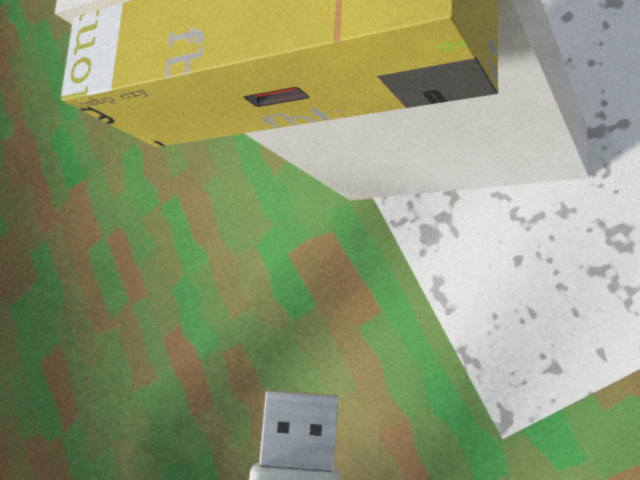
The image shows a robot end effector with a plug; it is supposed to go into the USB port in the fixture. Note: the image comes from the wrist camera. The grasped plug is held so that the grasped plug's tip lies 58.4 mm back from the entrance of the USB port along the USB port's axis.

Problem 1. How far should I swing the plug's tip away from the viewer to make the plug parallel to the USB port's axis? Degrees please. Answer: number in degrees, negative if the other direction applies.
+1
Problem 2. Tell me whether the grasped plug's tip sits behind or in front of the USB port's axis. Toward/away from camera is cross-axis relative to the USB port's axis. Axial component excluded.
in front
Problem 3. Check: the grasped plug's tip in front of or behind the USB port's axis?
in front
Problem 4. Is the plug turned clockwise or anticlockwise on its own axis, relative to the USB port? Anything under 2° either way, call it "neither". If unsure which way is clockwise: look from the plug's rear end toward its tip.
clockwise
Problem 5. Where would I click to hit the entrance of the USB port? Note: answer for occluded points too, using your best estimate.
(276, 97)
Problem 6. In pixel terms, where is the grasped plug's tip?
(302, 392)
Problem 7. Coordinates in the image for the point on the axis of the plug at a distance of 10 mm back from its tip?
(297, 455)
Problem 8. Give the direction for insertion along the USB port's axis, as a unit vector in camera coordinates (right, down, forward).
[0.06, -0.97, 0.23]
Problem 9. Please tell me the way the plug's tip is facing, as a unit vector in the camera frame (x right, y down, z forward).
[0.08, -0.97, 0.22]
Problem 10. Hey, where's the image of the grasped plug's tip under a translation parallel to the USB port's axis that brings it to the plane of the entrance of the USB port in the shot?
(321, 72)
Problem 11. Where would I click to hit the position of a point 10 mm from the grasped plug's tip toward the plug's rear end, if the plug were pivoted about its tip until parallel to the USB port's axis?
(298, 455)
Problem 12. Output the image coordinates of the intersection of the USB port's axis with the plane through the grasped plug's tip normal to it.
(253, 389)
